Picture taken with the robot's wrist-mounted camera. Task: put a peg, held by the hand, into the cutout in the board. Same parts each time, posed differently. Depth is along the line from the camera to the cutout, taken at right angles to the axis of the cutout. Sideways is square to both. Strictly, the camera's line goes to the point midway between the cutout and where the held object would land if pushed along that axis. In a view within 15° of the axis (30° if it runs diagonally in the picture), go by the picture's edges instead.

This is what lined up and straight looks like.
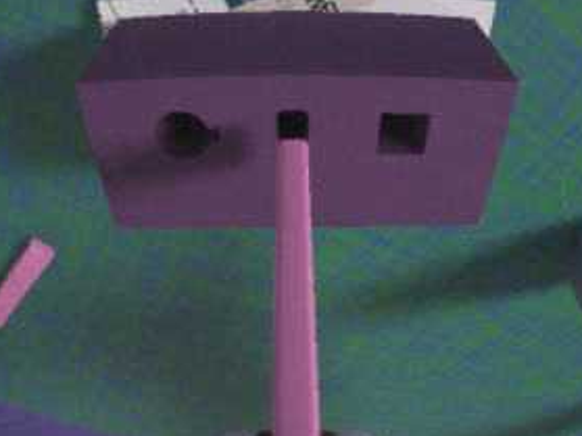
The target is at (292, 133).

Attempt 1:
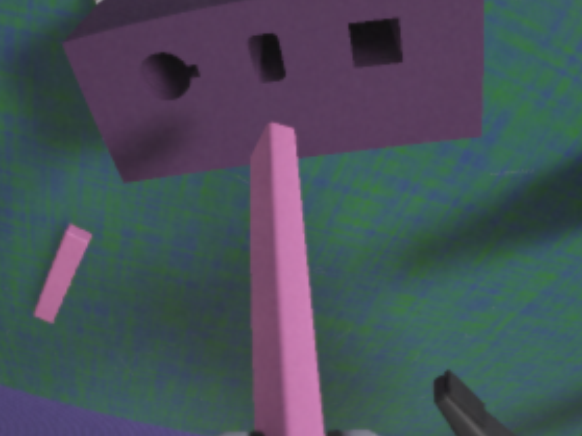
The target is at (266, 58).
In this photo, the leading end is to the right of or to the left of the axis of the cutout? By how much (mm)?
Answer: 4.4 mm right
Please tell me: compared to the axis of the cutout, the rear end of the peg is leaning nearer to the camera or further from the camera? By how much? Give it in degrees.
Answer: 4° further
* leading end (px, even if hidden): (271, 143)
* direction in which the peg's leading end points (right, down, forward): [-0.08, -0.74, 0.67]

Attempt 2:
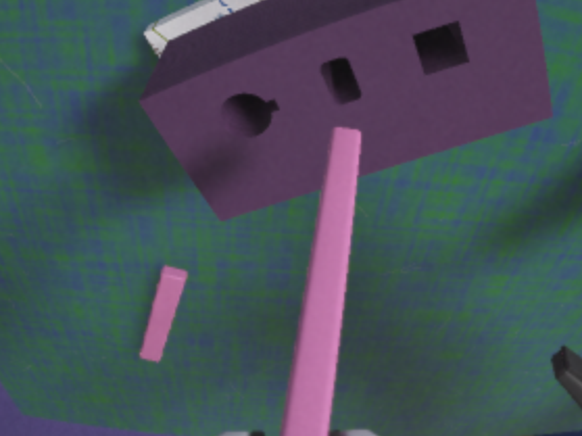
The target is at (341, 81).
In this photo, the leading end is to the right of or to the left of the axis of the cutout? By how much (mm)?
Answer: 1.6 mm left
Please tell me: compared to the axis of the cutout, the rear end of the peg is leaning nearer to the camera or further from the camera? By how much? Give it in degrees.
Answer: 3° further
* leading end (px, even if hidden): (344, 147)
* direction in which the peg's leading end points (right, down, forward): [0.13, -0.72, 0.68]

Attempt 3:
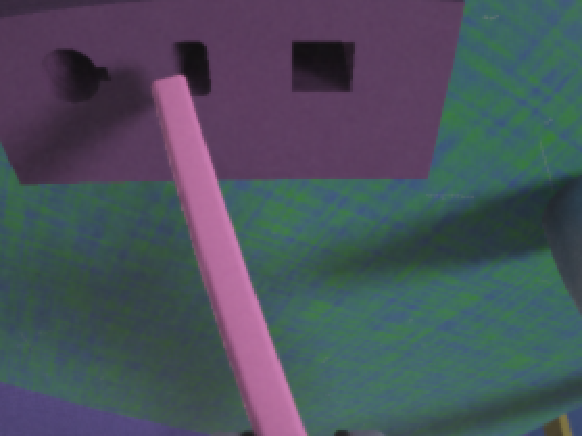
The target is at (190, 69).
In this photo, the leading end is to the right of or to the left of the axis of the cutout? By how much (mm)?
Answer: 2.7 mm left
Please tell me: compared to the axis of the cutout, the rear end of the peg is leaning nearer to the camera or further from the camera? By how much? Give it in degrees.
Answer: 8° further
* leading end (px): (170, 96)
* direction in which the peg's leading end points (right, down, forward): [-0.35, -0.85, 0.40]
